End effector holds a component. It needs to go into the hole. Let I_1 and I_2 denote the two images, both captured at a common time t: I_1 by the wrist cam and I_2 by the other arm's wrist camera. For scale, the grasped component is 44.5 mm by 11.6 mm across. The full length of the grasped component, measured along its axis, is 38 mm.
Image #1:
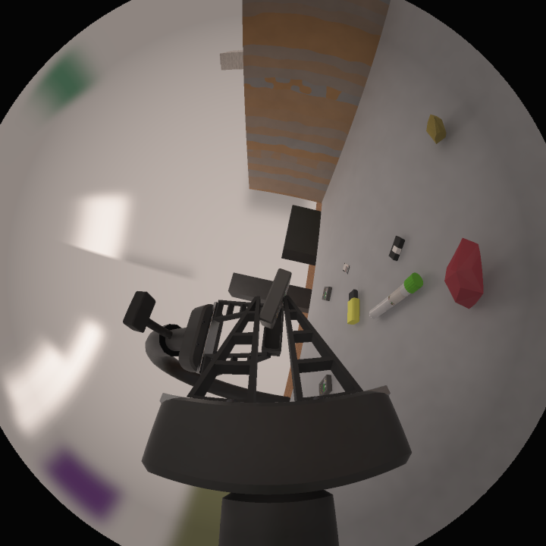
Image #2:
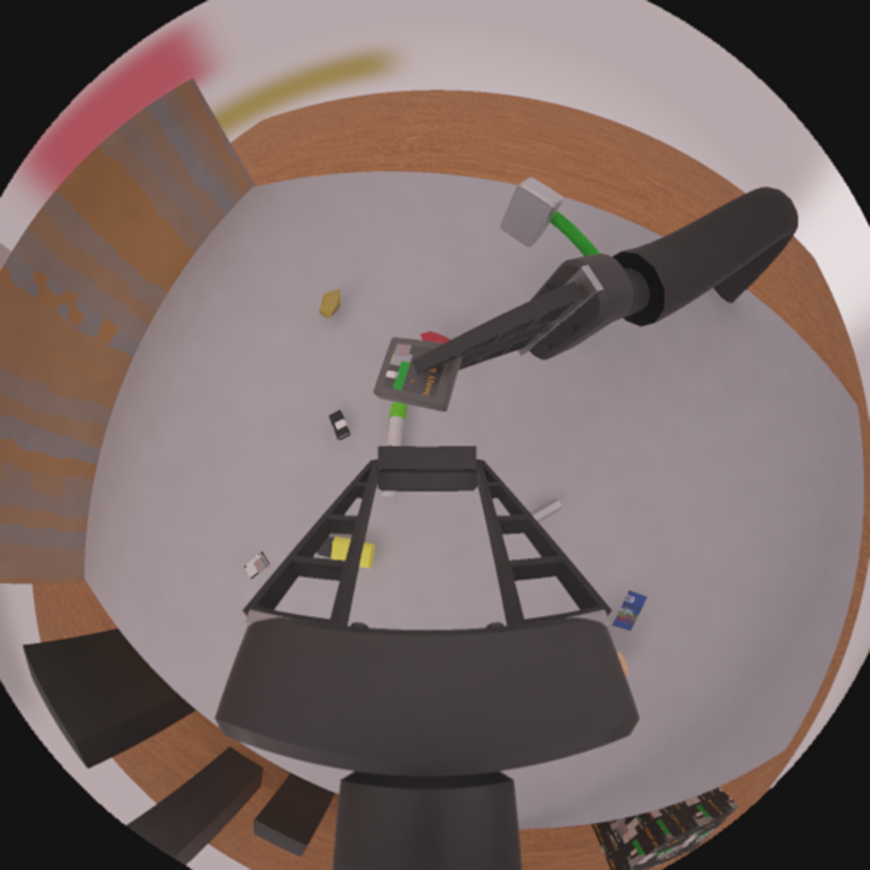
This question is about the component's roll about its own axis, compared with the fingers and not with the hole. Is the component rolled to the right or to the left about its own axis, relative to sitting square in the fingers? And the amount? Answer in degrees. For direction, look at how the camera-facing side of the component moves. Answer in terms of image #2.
left, 23°
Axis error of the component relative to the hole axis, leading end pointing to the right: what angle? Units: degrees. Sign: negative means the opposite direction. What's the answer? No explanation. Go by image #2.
-16
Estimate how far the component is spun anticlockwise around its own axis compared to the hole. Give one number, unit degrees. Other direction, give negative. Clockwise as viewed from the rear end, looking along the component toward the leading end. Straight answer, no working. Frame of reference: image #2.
-16
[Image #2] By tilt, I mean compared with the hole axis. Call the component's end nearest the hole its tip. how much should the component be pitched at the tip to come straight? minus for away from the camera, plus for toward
+2°
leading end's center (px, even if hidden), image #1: (275, 305)
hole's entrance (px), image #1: (273, 326)
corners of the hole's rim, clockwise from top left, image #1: (268, 305), (282, 307), (279, 349), (263, 347)
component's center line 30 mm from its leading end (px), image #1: (275, 297)
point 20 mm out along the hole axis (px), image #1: (274, 318)
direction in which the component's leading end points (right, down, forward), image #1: [0.03, 0.37, 0.93]
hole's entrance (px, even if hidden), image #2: (427, 448)
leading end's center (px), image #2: (408, 402)
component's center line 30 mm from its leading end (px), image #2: (423, 356)
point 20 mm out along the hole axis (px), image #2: (427, 413)
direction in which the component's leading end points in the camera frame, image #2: [-0.28, 0.95, -0.12]
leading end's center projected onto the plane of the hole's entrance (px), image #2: (408, 448)
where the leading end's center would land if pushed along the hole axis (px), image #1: (274, 317)
